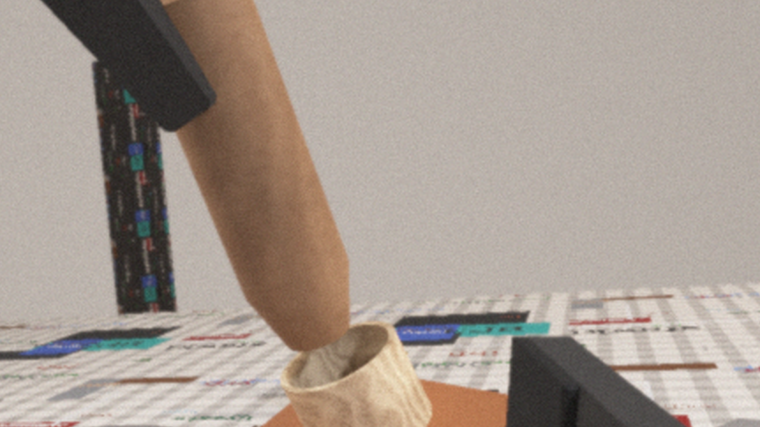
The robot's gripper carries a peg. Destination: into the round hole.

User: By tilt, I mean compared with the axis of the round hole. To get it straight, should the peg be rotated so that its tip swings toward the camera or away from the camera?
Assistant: Toward the camera

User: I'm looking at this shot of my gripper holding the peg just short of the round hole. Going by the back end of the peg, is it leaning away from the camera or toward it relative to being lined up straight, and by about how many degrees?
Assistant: Toward the camera, 4°

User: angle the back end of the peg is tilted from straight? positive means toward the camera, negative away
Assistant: +4°

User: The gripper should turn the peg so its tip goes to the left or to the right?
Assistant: So the tip goes to the right.

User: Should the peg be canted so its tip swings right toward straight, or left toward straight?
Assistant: Right

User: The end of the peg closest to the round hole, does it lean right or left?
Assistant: It leans left.

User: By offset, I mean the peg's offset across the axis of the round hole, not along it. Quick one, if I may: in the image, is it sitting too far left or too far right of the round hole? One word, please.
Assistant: left
